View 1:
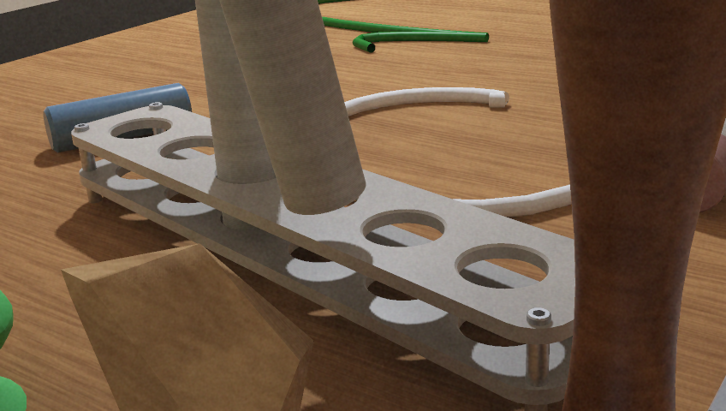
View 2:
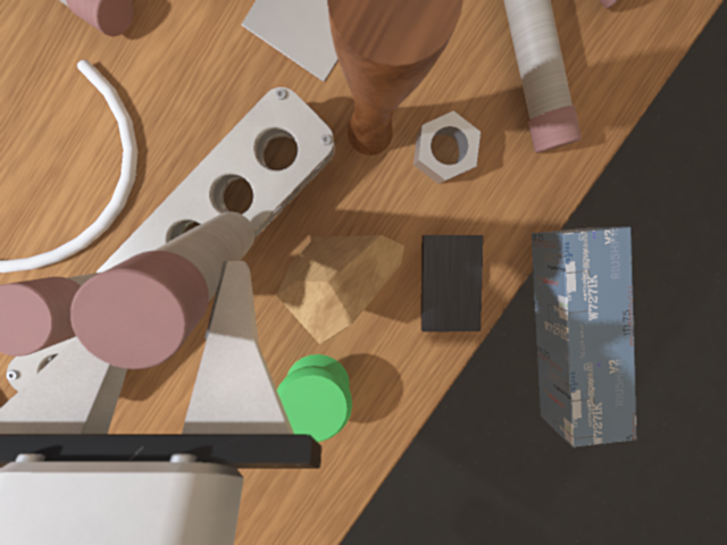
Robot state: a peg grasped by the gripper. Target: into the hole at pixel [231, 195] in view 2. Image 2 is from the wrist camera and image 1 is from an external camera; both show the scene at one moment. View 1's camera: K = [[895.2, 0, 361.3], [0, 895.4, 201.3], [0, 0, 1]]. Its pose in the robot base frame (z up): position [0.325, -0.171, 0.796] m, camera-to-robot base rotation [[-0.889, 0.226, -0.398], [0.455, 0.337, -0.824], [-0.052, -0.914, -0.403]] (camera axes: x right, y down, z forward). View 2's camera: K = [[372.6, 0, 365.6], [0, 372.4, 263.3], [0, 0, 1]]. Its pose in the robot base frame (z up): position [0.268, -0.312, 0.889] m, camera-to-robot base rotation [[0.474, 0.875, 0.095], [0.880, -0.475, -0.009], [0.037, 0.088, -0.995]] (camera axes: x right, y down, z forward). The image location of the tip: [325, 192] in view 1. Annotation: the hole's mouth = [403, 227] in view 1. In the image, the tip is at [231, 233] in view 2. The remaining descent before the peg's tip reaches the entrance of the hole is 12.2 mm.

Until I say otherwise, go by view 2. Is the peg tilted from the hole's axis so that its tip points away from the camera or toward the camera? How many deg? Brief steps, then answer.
Tip at [231, 233]
50 mm back along its center line: [201, 260]
If it were straight, that would be at [185, 235]
The difference has a component of 16.5 px toward the camera
At about 2.91 px/mm, that's 16.5 / 2.91 = 5.7 mm
Its rear end leans asin(5.7 / 50) = 7° that way, so its tip points away from the camera
Answer: Away, 7°
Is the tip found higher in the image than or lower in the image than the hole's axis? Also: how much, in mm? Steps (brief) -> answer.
Tip at [231, 233], hole at [231, 195]
Gap along the axis ≈ 12.2 mm
Pushed straight in, it lands at [239, 233]
Its miss has a component of 37.3 px down in the image
Scale that way ≈ 1.96 px/mm
Offset = 37.3 / 1.96 = 19.0 mm
Answer: Lower, 19.0 mm
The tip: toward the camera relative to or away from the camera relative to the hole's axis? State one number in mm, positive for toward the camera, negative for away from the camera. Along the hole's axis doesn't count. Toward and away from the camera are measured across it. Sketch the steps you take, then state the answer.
View 2: tip at [231, 233], hole at [231, 195]
View 1: tip at [325, 192], hole at [403, 227]
Let g be the gap along the axis, d the offset away from view 2's camera, and s the offset downward in view 2
s ≈ 19.0 mm
In view 2 it looks -4.4 mm out along the axis: 0.31 g + 0.94 d - 0.14 s = -4.4
In view 1 it looks 9.6 mm out along the axis: 0.9 g + 0.43 d + 0.06 s = 9.6
Solving: g = 12.2 mm, d = -5.9 mm
Answer: 5.9
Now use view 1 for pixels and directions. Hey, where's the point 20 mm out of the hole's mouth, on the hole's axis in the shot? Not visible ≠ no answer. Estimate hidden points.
[400, 156]
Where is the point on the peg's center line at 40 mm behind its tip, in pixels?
[282, 46]
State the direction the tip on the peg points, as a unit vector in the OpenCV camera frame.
[0.23, 0.85, 0.47]
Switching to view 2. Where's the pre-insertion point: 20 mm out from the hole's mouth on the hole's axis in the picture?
[217, 190]
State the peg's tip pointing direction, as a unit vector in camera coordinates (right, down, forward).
[-0.13, -0.26, 0.96]
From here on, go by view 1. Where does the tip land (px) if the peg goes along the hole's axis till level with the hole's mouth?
[328, 235]
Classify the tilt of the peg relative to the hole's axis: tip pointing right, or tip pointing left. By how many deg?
Right, 10°
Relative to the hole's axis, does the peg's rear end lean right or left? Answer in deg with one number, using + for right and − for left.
-10
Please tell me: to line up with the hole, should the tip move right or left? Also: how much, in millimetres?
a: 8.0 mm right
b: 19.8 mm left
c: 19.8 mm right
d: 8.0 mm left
c
